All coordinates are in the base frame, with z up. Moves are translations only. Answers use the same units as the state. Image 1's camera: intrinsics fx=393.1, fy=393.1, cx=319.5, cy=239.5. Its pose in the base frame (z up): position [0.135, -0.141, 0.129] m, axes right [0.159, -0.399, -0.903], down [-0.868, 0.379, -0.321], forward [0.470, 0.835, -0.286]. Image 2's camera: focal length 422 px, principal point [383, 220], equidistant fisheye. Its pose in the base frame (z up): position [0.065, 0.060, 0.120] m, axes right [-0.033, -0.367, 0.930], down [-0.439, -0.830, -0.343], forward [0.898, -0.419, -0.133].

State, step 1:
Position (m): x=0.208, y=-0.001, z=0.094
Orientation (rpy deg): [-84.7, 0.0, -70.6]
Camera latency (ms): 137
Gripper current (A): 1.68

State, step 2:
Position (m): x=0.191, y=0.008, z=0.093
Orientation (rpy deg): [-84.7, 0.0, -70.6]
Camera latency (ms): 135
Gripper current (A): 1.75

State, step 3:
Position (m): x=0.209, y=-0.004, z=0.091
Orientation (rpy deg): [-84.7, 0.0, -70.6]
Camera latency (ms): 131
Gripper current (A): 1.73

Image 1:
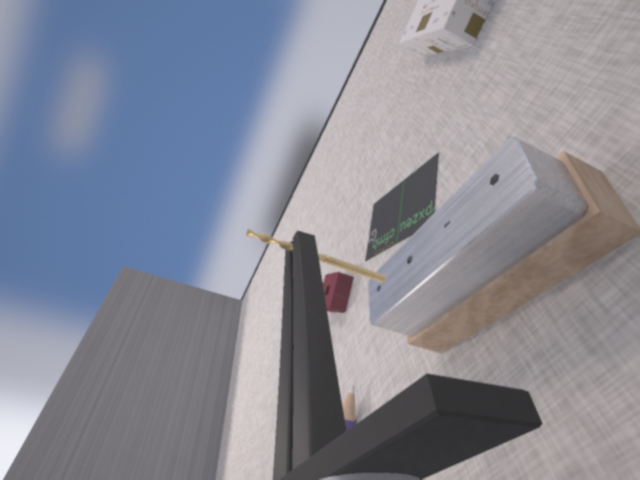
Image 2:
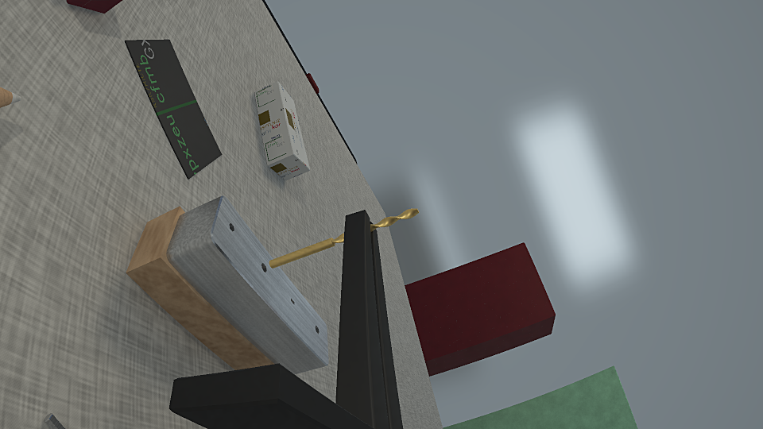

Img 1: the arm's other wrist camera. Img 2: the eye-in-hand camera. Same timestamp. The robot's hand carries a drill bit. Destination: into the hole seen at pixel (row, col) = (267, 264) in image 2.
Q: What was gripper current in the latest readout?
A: 1.73 A

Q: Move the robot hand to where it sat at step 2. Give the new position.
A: x=0.191, y=0.008, z=0.093

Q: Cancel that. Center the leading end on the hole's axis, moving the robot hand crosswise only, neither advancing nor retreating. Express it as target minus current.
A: x=0.010, y=-0.005, z=0.000

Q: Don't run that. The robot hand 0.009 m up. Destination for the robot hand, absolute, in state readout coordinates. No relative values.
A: x=0.209, y=-0.004, z=0.100
